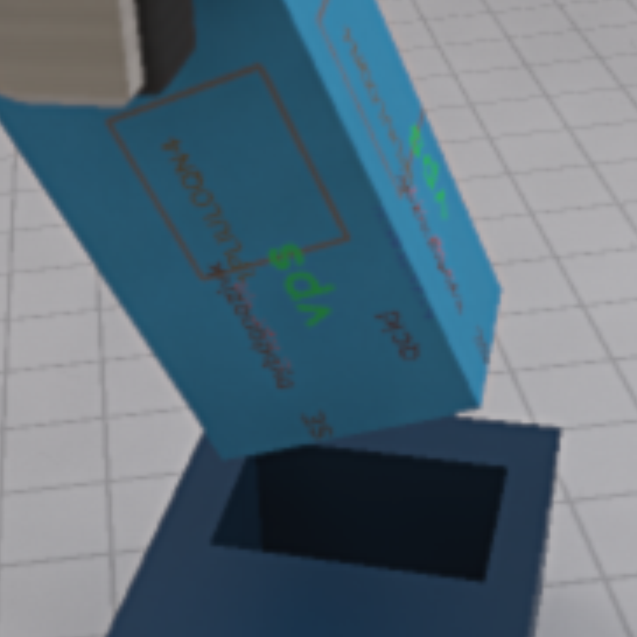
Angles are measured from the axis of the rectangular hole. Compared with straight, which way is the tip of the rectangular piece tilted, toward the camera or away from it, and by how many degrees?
Away from the camera, 3°

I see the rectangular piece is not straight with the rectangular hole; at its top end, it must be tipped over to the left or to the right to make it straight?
It must be tipped to the right.

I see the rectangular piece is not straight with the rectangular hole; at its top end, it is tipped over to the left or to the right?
It is tipped to the left.

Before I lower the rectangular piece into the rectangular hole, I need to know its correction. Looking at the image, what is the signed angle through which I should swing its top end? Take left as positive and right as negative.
-23°
